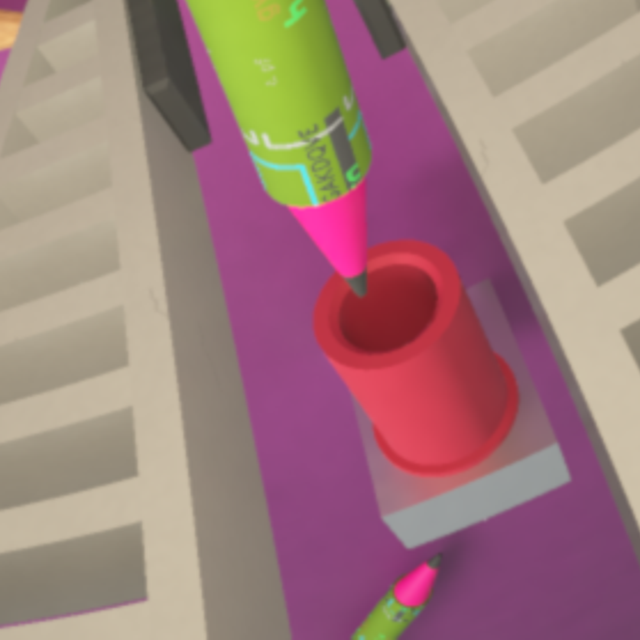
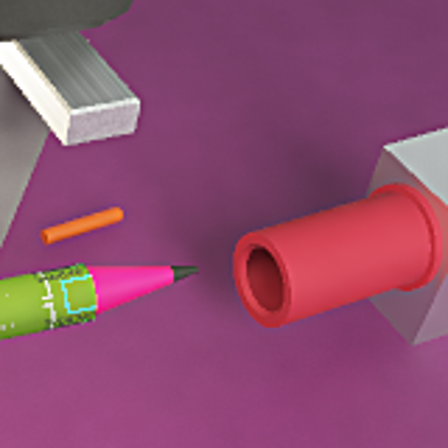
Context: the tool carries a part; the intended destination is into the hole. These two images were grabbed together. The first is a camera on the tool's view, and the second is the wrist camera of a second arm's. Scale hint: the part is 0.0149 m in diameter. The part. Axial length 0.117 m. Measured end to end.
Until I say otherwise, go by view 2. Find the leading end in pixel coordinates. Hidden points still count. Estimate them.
(196,269)
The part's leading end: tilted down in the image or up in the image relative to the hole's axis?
Down
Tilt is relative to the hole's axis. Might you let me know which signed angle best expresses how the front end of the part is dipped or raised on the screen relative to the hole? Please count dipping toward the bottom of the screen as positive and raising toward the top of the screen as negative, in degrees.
+5°
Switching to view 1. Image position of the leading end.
(361,292)
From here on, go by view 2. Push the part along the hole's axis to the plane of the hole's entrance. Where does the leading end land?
(272,246)
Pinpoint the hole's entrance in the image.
(261,280)
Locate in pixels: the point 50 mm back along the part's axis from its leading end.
(14,307)
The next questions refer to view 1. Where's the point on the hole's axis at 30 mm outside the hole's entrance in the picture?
(331,208)
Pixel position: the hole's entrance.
(385,302)
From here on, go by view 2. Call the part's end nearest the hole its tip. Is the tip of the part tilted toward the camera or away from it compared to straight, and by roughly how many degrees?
Toward the camera, 5°
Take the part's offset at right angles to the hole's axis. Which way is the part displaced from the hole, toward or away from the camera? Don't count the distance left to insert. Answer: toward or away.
toward
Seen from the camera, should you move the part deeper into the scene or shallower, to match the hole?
Deeper
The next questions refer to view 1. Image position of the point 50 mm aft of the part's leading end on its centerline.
(278,58)
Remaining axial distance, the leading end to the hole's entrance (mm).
23.3 mm
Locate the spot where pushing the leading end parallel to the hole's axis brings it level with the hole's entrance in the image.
(401,360)
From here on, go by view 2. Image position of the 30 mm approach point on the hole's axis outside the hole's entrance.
(166,310)
